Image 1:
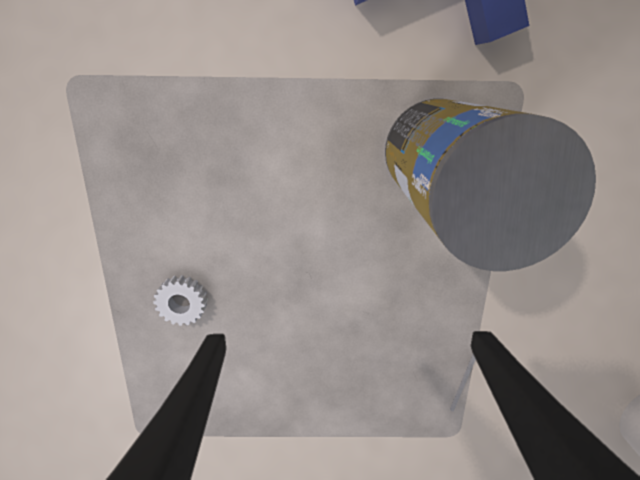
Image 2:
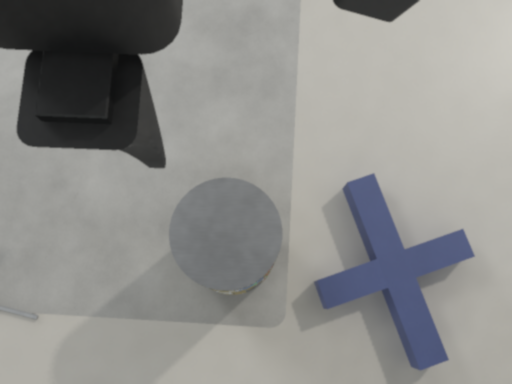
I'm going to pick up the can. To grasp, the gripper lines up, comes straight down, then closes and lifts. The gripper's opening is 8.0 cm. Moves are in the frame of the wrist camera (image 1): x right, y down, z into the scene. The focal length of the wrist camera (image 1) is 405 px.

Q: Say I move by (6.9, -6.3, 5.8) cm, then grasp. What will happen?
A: It's held firmly, and lifts cleanly.

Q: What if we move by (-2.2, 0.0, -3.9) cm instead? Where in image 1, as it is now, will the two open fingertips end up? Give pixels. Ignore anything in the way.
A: (90, 384) and (439, 380)

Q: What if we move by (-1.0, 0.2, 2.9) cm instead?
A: (216, 329) and (418, 327)

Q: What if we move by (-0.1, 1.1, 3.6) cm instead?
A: (244, 347) and (436, 345)

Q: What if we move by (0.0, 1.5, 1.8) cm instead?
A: (236, 370) and (453, 367)

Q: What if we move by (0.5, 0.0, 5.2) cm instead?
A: (263, 313) and (440, 311)

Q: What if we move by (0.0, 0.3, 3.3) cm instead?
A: (244, 329) and (441, 327)
